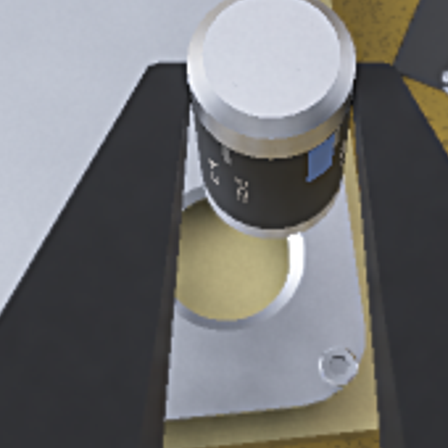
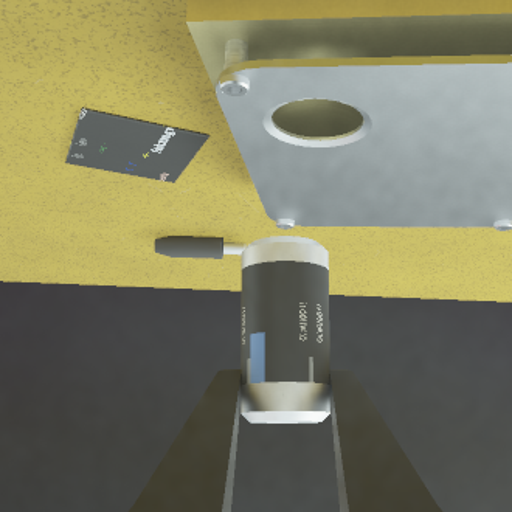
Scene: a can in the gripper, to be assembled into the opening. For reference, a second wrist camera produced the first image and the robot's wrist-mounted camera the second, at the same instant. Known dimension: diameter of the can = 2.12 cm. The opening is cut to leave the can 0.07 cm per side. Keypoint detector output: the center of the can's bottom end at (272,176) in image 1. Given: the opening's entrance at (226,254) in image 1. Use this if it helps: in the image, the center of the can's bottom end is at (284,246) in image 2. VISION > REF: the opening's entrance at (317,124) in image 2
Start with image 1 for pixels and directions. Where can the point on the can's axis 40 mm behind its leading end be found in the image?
(271,63)
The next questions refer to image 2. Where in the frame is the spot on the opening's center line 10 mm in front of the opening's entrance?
(315,164)
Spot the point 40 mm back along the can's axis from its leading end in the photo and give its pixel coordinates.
(285,410)
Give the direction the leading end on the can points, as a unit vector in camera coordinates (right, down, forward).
[0.00, -0.99, 0.11]
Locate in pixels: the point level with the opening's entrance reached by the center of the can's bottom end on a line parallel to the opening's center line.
(290,129)
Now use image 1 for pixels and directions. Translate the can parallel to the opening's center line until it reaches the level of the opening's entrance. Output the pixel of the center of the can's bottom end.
(264,238)
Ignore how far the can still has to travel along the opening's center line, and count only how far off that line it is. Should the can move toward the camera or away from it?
toward
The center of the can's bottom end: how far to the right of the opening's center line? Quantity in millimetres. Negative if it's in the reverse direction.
+6.4
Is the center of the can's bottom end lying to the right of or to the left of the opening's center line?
right
